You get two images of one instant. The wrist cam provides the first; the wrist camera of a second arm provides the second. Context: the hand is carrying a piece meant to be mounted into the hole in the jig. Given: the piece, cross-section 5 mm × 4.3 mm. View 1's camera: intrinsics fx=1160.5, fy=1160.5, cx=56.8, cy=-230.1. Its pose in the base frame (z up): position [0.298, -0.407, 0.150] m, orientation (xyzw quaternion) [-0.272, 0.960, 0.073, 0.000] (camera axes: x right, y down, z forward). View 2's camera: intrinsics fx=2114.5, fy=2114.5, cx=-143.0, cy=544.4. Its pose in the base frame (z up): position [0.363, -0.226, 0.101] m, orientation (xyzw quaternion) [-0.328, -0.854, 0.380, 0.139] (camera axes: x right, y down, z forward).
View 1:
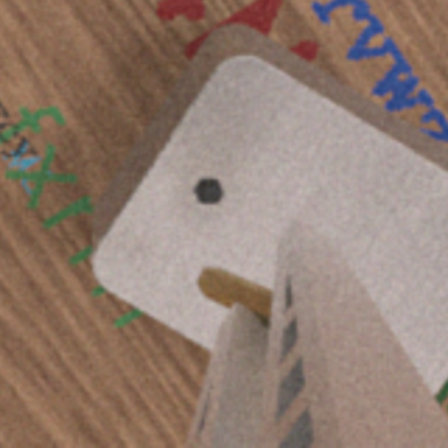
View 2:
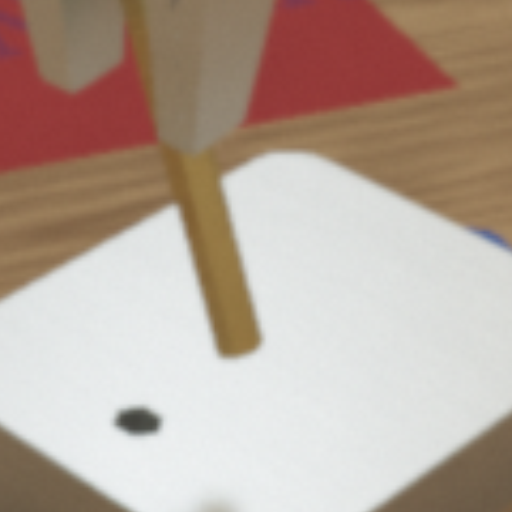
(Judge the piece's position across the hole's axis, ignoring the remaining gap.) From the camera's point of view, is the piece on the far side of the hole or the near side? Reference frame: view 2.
The near side
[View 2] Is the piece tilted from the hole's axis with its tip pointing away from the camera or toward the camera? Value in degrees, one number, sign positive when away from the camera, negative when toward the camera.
-19
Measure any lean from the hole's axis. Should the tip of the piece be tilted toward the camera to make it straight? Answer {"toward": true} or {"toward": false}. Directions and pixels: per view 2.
{"toward": false}
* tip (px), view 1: (210, 281)
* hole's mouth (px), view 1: (208, 192)
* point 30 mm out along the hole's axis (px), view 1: (227, 297)
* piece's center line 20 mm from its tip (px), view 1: (258, 303)
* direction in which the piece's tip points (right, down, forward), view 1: [-0.22, 0.26, 0.94]
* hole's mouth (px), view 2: (138, 421)
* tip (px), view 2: (241, 352)
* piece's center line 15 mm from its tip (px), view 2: (202, 205)
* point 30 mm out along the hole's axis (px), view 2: (163, 167)
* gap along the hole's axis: 11.0 mm
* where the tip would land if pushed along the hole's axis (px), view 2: (229, 440)
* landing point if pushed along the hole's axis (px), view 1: (204, 244)
